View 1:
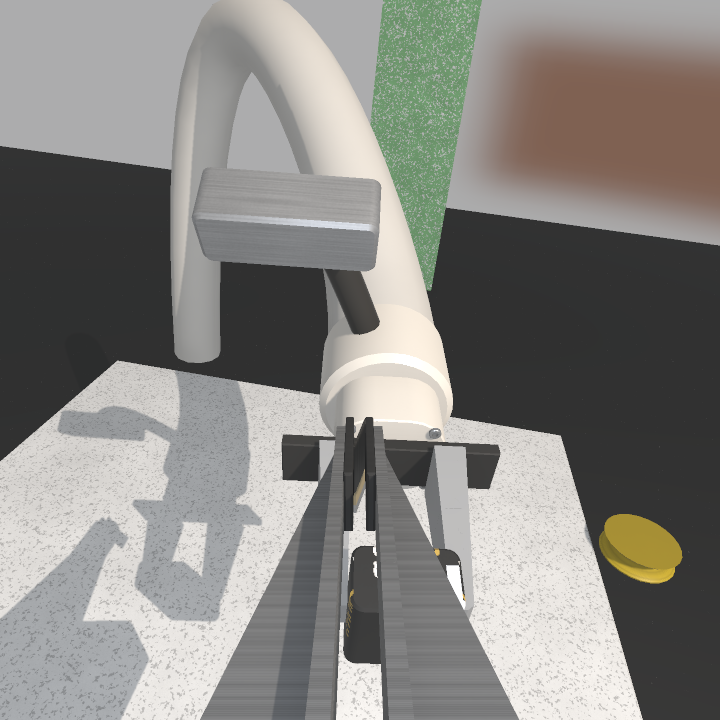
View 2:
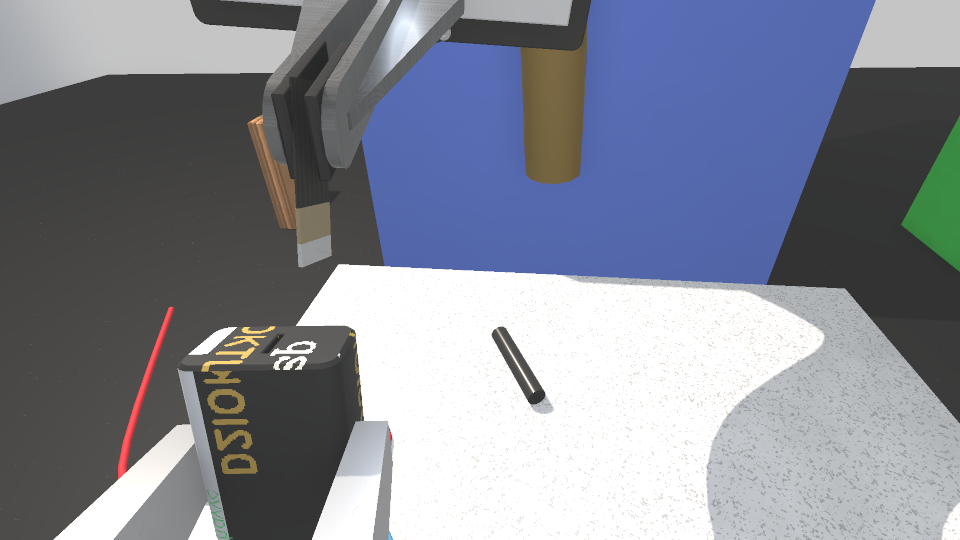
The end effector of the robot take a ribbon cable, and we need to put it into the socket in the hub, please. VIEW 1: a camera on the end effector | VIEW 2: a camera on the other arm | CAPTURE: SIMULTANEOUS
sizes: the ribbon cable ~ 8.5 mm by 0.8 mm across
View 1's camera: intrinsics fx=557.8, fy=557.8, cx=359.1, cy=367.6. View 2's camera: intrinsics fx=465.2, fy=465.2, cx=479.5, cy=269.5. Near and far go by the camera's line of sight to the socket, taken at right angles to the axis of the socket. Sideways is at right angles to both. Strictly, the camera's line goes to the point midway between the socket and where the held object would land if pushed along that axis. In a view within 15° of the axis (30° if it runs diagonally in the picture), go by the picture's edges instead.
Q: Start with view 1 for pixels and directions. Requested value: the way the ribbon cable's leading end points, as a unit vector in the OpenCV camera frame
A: [0.00, 0.69, 0.72]
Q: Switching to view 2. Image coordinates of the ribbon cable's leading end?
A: (315, 261)
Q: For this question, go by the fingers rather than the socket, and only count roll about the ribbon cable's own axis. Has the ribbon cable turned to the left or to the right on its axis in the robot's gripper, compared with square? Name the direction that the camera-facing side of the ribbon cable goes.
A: Left
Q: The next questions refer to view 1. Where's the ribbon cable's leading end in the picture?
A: (359, 499)
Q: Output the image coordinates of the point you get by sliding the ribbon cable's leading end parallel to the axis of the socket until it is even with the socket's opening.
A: (354, 538)
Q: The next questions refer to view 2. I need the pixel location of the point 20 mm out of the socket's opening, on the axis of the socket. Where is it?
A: (259, 253)
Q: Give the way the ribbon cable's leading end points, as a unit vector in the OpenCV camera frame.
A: [-0.06, 0.96, 0.29]
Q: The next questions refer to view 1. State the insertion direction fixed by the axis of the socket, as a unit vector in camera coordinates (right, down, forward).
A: [-0.07, 0.70, 0.71]
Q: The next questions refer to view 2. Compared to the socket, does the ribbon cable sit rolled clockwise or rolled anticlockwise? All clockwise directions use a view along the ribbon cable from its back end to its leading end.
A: Clockwise
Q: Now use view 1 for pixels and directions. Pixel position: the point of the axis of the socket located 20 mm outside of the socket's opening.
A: (417, 546)
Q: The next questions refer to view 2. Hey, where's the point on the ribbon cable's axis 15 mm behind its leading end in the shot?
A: (311, 175)
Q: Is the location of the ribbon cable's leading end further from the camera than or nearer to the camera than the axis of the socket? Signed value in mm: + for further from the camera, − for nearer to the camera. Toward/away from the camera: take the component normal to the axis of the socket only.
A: -17
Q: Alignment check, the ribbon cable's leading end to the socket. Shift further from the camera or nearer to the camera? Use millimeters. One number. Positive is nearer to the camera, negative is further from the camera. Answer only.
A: -17
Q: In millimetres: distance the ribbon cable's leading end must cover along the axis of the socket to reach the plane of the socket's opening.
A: 22 mm
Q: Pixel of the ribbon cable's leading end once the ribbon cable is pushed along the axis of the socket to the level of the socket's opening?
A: (328, 370)
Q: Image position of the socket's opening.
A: (273, 342)
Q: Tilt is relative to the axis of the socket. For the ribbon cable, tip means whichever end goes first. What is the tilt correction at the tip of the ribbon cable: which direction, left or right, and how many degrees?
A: Right, 4°
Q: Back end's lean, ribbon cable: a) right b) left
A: a
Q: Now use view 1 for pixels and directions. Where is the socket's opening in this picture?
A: (407, 579)
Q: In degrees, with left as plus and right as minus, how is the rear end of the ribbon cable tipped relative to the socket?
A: +4°
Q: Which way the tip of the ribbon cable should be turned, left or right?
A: It should be turned to the left.
